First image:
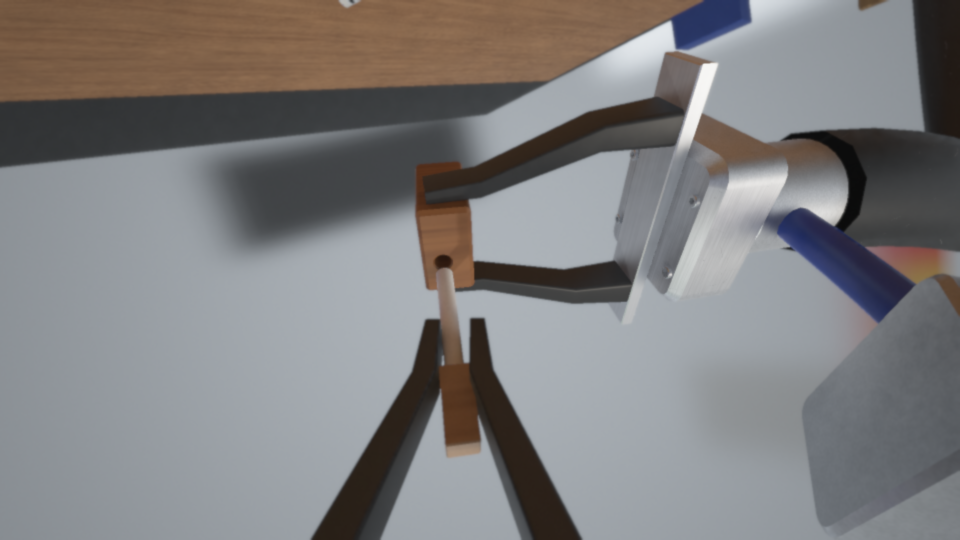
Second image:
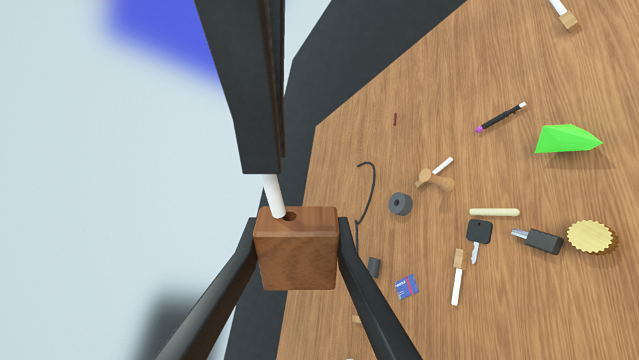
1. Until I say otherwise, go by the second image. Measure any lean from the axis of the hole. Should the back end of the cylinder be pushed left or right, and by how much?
Right, 7°
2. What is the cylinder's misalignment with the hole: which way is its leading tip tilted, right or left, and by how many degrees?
Right, 7 degrees
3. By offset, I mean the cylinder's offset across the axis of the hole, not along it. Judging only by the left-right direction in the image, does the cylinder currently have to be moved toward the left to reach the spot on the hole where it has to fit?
No
